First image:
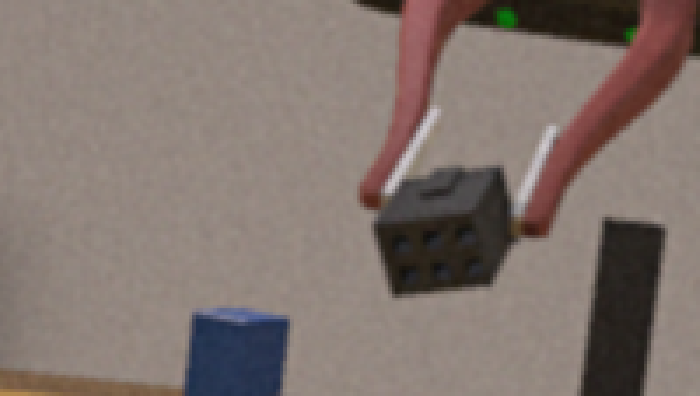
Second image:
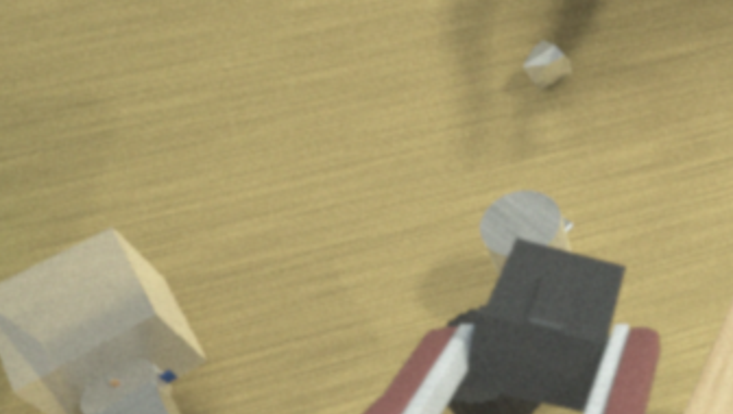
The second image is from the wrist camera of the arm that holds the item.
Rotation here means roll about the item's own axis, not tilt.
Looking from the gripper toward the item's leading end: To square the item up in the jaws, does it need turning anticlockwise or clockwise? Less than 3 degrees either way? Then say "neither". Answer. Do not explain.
anticlockwise
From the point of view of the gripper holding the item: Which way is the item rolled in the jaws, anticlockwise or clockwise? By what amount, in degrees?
clockwise, 19 degrees
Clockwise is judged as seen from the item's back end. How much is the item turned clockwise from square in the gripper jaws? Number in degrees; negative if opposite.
19
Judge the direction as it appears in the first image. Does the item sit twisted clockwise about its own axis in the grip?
no
